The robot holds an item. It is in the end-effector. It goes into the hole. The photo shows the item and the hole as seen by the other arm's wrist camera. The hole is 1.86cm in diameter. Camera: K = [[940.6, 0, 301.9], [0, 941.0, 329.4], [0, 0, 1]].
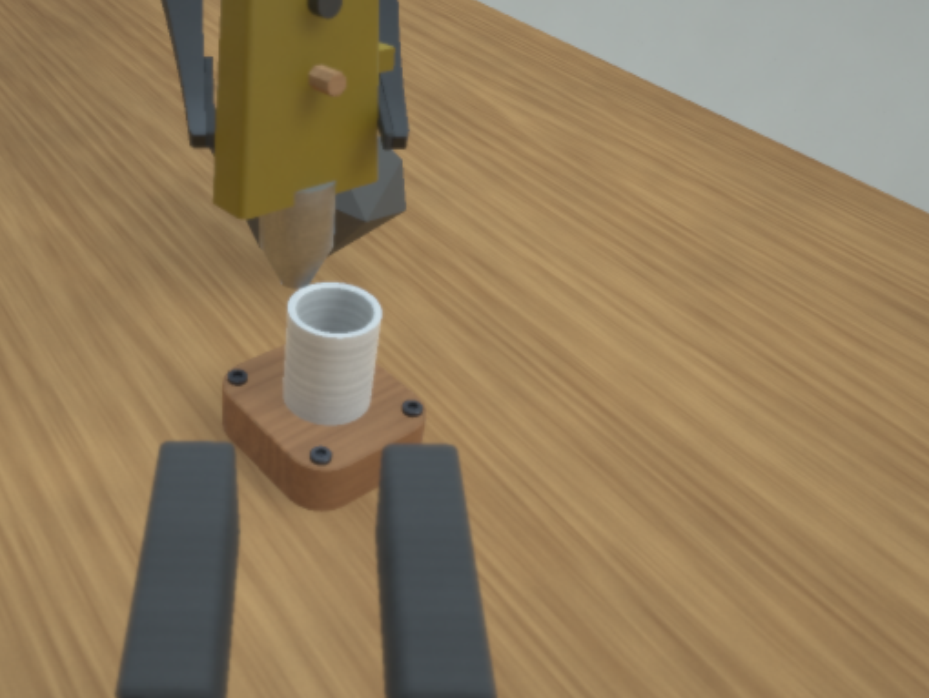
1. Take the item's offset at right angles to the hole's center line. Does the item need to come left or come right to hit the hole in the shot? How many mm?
Right, 10 mm

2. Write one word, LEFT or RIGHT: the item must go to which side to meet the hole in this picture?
RIGHT

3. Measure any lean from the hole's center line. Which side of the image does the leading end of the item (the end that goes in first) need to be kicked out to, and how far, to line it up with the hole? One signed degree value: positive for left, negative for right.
2°

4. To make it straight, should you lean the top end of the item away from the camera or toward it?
toward

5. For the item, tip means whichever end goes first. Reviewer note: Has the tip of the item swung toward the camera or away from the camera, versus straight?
The tip has swung 6° toward the camera.

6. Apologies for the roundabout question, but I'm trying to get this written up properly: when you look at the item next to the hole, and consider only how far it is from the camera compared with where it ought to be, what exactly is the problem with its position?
It's too close to the camera

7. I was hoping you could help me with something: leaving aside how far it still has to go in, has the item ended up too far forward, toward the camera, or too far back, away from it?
forward

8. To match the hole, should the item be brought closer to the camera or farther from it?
Farther
